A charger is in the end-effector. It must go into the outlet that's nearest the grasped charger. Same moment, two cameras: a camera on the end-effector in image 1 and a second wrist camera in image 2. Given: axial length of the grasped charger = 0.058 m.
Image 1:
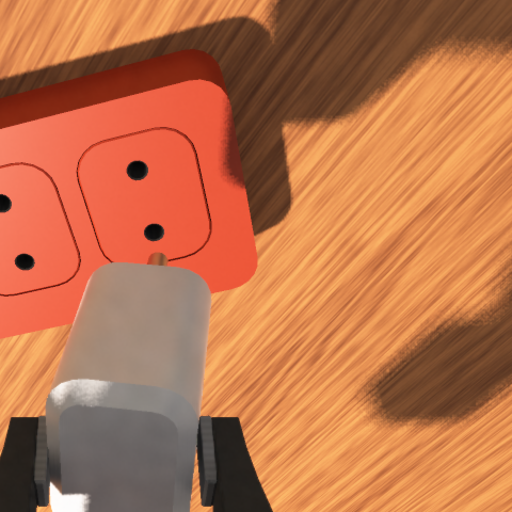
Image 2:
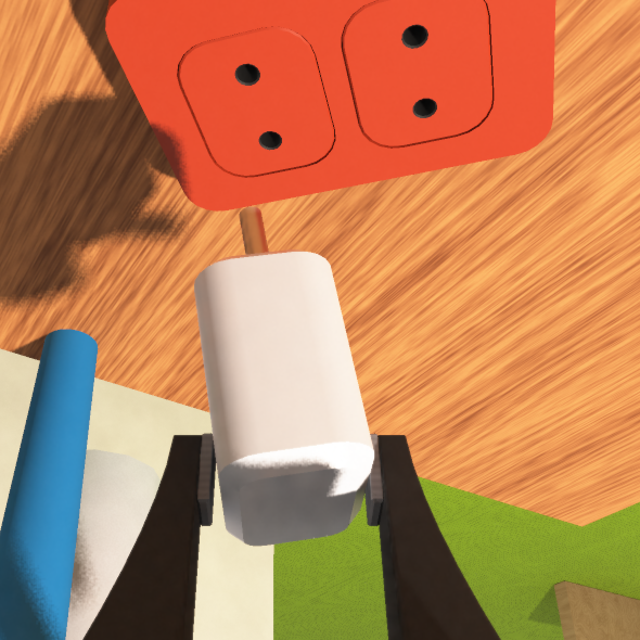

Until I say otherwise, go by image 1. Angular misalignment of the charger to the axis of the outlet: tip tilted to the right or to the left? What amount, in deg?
right, 9 degrees

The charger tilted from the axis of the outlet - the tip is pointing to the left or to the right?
right

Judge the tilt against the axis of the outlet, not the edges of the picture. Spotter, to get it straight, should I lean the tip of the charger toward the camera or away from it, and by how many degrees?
Toward the camera, 4°

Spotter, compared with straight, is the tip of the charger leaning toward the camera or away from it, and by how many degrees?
Away from the camera, 4°

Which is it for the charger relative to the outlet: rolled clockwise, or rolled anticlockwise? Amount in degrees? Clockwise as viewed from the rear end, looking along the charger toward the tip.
clockwise, 15 degrees

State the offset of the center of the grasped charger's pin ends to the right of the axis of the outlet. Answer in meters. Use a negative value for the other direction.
+0.0011

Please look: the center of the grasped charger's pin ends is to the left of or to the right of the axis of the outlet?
right

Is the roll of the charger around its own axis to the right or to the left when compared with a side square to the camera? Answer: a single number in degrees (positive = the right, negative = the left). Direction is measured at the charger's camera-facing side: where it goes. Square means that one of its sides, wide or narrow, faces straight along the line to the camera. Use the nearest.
-8
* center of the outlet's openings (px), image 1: [146, 202]
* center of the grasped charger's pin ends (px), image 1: [156, 296]
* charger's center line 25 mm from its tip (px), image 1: [142, 362]
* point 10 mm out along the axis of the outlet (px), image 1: [147, 221]
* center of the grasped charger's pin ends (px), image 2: [251, 244]
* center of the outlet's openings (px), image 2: [259, 109]
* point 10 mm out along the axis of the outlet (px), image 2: [258, 138]
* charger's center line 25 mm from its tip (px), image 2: [269, 346]
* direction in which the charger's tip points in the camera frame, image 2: [-0.16, -0.86, 0.48]
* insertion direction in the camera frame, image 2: [-0.01, -0.84, 0.54]
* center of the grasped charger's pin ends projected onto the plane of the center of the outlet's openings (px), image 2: [254, 107]
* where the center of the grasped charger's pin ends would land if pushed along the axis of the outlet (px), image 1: [150, 203]

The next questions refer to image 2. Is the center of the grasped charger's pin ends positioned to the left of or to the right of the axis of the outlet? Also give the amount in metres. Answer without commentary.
left, 0.0011 m

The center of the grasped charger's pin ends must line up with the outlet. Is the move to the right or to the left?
right

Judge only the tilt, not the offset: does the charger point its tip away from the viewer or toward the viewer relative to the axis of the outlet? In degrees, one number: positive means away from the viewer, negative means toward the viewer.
-3

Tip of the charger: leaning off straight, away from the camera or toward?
Toward

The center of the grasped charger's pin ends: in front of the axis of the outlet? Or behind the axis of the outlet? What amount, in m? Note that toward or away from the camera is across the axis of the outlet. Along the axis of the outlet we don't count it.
in front, 0.0003 m
